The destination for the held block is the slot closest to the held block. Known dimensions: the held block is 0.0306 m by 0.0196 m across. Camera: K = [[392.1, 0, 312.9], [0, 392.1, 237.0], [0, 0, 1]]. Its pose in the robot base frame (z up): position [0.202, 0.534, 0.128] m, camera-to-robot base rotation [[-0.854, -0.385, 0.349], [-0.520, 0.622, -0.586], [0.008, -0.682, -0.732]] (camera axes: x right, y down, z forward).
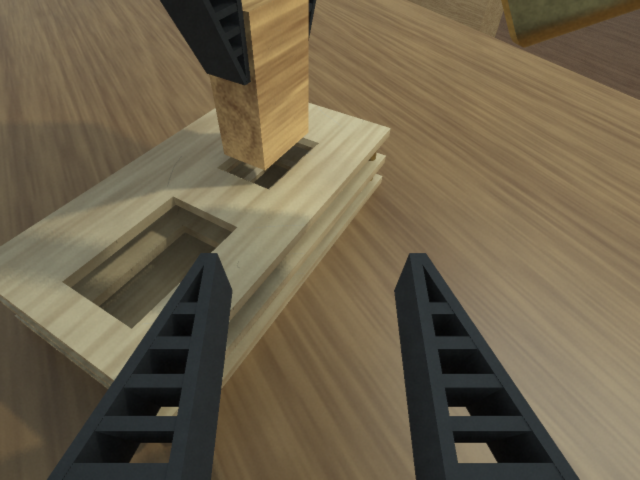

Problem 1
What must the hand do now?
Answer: It's lined up and straight, so guide it straight in.
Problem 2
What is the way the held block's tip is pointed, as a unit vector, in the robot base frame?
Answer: [0.00, 0.00, -1.00]
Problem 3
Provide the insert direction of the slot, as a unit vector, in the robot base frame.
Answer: [0.00, 0.00, -1.00]
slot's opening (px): (269, 155)
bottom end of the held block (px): (267, 142)
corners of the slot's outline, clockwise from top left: (223, 167), (271, 129), (312, 143), (267, 185)
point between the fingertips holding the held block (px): (260, 56)
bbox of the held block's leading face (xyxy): [224, 119, 308, 170]
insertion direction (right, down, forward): [-0.01, 0.68, 0.73]
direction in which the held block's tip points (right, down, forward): [-0.01, 0.68, 0.73]
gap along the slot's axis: 6 mm
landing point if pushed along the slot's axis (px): (269, 155)
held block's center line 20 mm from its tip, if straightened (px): (263, 96)
